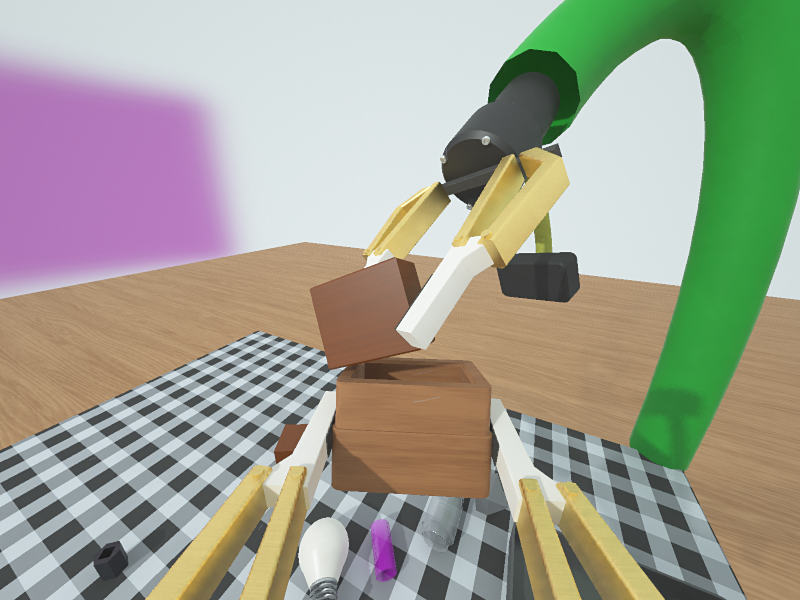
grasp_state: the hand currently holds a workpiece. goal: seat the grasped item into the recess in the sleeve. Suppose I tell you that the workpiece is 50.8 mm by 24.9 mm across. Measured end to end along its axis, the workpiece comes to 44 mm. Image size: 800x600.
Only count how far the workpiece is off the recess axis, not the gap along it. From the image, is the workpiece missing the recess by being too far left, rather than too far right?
Yes
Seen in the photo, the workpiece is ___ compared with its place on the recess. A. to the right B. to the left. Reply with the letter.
B
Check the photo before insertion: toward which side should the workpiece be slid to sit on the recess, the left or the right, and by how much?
The right, 15.9 mm
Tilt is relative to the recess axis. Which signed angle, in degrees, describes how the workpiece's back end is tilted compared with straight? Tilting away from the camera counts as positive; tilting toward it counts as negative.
+8°
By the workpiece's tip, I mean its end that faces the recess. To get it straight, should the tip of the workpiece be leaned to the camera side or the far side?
Lean it 8° to the far side.
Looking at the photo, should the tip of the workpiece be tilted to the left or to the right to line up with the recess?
To the left.
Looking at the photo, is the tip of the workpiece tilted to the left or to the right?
To the right.
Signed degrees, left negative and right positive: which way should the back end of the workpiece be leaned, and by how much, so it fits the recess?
+17°
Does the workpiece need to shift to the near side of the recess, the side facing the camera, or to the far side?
far
